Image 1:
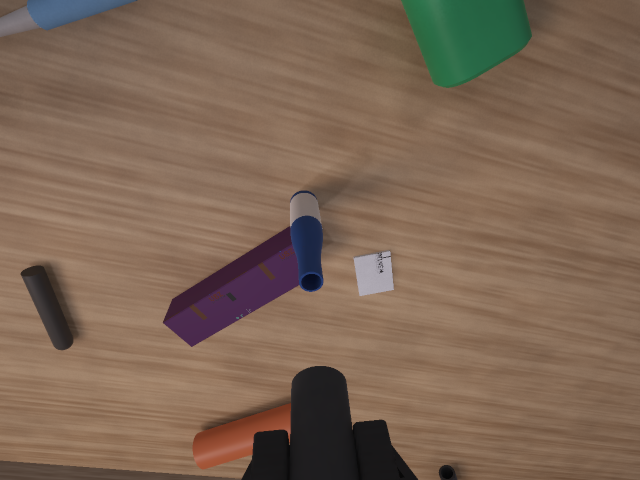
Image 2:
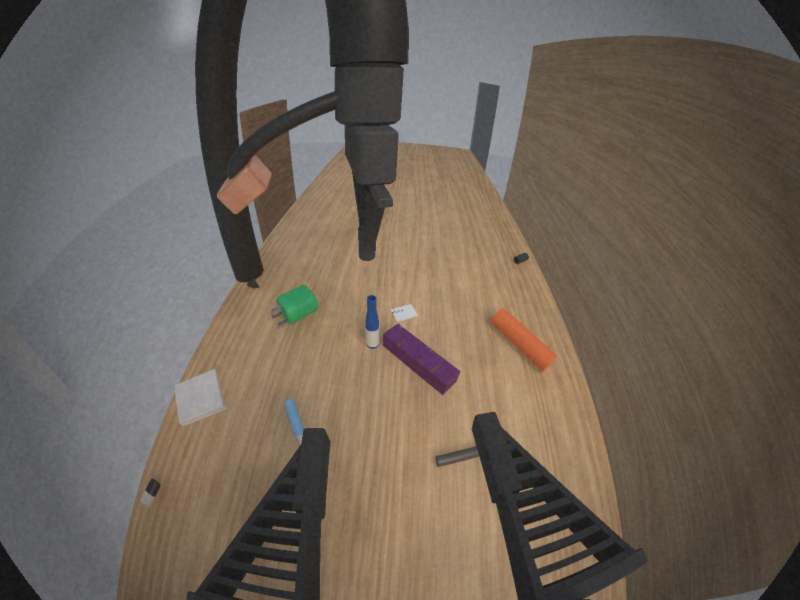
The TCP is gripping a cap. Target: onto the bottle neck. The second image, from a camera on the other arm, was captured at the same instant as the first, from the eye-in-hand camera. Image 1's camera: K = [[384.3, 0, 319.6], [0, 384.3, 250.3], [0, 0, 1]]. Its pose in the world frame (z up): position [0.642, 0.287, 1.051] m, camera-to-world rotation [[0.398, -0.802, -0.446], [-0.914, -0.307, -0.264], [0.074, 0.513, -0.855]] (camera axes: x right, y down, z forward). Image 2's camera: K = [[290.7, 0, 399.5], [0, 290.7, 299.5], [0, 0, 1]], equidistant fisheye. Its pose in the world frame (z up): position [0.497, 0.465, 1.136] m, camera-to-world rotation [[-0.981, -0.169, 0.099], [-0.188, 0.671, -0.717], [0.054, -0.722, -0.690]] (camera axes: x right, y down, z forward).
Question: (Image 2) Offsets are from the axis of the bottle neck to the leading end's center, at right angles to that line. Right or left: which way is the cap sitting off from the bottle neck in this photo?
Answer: left

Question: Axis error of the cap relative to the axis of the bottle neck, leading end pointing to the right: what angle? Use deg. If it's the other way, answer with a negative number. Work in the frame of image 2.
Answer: 0

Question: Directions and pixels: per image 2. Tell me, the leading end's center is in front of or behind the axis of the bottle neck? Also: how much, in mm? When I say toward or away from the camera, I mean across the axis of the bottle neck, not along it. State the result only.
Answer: 1.3 mm in front
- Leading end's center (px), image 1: x=319, y=384
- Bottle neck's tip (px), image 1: x=311, y=282
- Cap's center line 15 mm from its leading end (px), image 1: x=321, y=432
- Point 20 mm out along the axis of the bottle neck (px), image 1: x=314, y=313
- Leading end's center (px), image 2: x=367, y=256
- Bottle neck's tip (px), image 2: x=371, y=298
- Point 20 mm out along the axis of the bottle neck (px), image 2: x=371, y=284
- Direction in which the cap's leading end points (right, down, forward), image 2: [-0.06, 0.70, 0.71]
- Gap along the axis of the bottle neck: 56.0 mm
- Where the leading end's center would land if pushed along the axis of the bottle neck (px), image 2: x=368, y=298
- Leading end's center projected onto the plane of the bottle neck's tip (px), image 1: x=309, y=274

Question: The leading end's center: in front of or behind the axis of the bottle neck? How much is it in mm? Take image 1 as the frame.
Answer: 4.0 mm in front

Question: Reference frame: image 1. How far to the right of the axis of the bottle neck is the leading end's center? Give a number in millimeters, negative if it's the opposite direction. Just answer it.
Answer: -0.6
